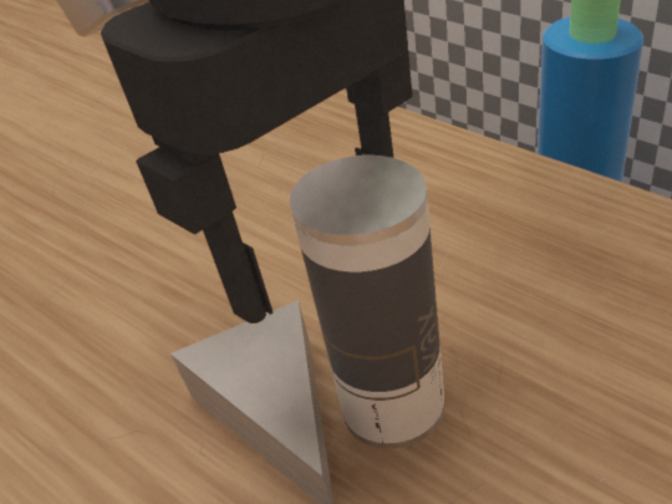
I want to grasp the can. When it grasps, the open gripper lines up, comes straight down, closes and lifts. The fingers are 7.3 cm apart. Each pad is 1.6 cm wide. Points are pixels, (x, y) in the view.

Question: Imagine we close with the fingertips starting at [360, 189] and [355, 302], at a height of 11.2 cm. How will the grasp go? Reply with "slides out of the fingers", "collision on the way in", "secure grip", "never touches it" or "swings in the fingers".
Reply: secure grip
